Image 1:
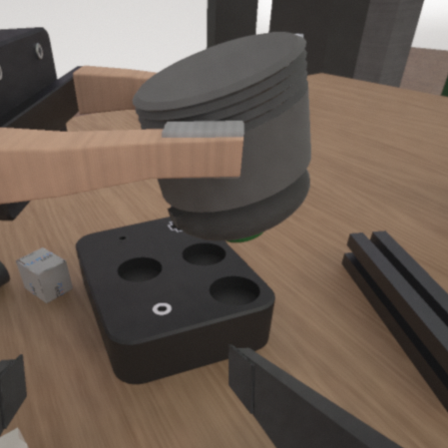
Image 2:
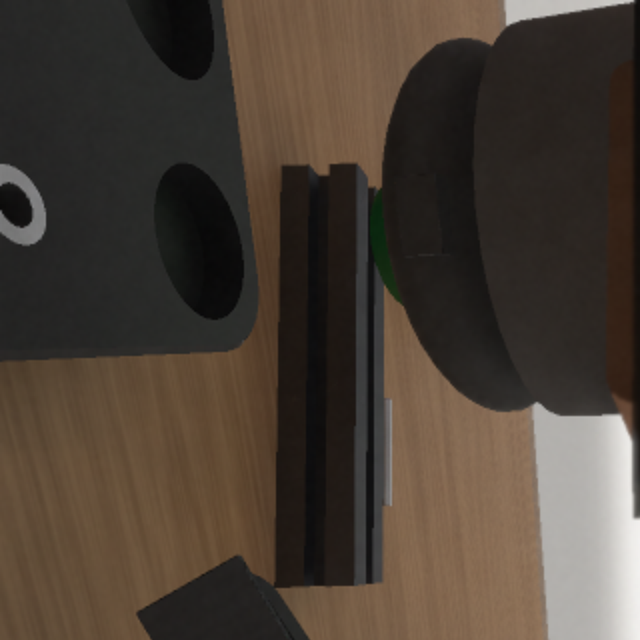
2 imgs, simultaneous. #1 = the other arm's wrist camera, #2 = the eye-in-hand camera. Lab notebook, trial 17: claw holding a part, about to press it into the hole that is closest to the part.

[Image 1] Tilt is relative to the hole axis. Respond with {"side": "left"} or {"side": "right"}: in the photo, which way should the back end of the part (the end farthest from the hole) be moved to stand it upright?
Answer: {"side": "right"}
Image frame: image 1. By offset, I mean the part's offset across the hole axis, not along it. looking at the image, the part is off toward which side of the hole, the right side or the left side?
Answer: the right side
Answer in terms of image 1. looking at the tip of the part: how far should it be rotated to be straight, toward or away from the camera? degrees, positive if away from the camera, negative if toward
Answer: -6.3°
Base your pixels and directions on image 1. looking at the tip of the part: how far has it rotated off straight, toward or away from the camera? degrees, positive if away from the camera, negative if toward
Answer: +6.3°
